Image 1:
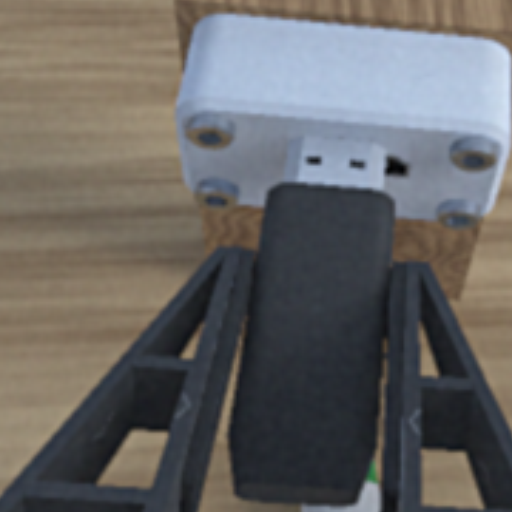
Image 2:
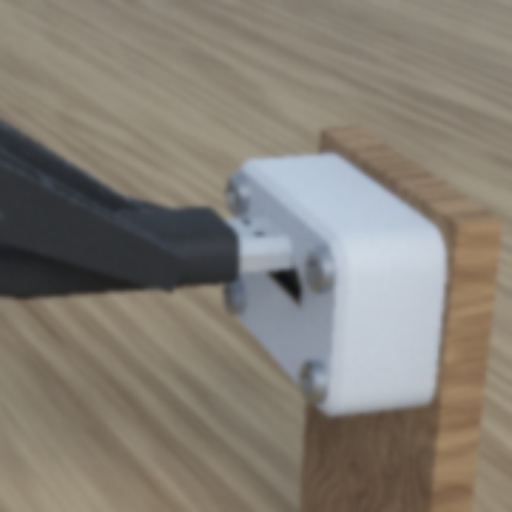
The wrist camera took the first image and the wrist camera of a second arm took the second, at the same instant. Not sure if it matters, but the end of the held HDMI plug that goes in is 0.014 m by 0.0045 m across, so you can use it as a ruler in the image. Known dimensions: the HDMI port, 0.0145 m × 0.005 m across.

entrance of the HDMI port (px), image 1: (358, 163)
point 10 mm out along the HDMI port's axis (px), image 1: (352, 223)
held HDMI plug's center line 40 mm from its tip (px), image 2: (26, 257)

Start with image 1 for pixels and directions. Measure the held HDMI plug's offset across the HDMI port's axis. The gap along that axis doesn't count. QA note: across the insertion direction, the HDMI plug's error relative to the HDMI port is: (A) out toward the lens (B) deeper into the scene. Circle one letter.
A

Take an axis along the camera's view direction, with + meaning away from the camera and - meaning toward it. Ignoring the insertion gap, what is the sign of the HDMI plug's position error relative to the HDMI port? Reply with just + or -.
-
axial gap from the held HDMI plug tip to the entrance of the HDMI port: 0.2 mm
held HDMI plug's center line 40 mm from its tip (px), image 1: (304, 423)
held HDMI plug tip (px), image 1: (338, 145)
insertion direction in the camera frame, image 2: [0.97, -0.11, 0.21]
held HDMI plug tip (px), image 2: (278, 240)
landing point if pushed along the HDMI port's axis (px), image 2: (279, 239)
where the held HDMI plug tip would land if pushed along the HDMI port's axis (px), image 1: (338, 144)

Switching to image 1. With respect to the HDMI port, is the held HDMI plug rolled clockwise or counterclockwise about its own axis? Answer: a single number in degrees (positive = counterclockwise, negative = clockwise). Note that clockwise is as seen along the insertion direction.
0
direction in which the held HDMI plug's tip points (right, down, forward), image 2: [0.97, -0.10, 0.22]
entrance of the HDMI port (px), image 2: (285, 274)

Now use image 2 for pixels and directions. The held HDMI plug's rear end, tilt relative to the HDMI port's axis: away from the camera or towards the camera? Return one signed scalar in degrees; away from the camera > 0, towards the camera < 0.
0
